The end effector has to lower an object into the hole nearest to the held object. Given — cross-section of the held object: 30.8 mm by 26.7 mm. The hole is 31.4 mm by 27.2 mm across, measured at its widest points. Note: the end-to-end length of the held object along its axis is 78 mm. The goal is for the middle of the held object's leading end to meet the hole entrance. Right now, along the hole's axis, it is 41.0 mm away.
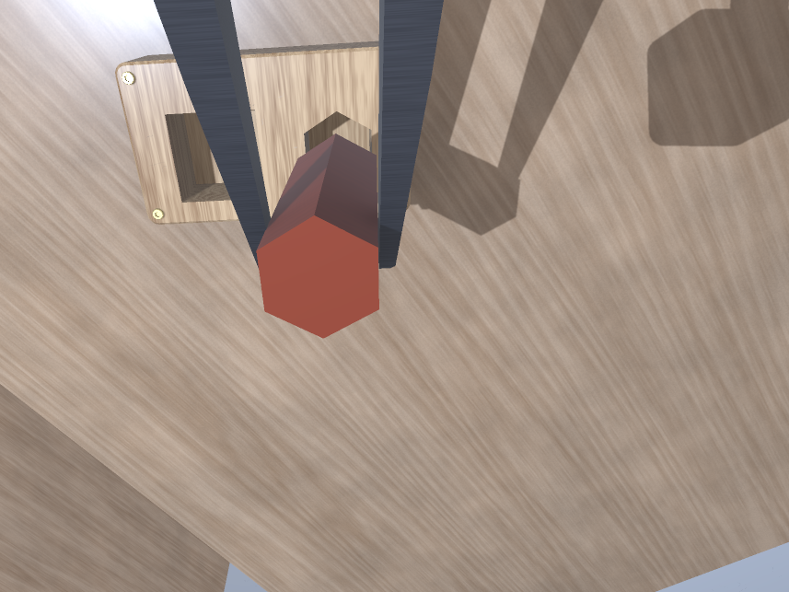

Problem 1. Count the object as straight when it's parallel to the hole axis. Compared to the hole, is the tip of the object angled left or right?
Right.
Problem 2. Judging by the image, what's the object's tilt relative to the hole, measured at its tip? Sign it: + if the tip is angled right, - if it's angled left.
3°
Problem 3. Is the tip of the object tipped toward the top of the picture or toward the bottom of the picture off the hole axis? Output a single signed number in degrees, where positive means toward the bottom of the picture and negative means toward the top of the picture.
-1
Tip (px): (338, 179)
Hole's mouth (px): (338, 151)
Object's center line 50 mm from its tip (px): (327, 234)
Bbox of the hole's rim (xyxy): [304, 113, 372, 186]
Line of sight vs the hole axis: 13°
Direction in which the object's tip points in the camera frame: [0.07, -0.50, 0.86]
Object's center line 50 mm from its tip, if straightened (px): (336, 232)
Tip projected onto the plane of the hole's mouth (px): (338, 150)
